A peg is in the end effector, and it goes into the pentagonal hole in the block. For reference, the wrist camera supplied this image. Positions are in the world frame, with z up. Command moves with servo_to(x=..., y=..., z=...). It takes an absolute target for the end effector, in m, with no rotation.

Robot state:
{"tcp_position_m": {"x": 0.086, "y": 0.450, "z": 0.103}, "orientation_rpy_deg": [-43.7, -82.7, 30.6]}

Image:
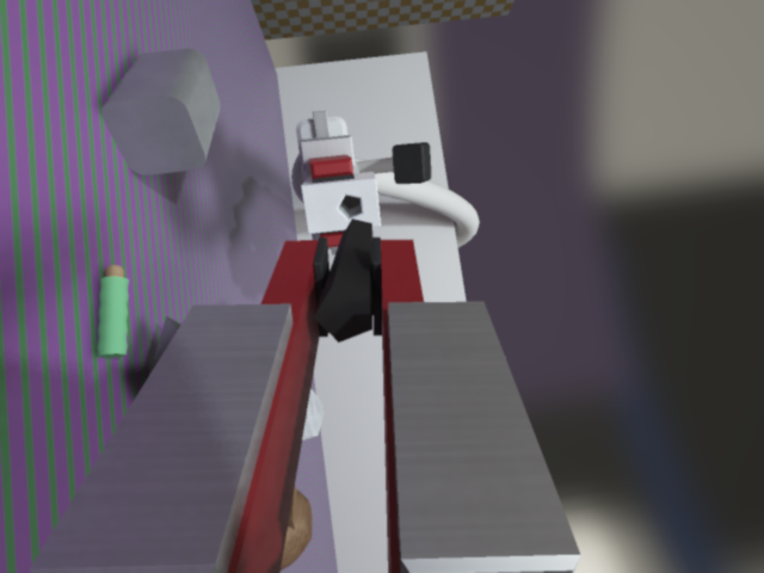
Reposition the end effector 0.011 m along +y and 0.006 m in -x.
servo_to(x=0.080, y=0.461, z=0.103)
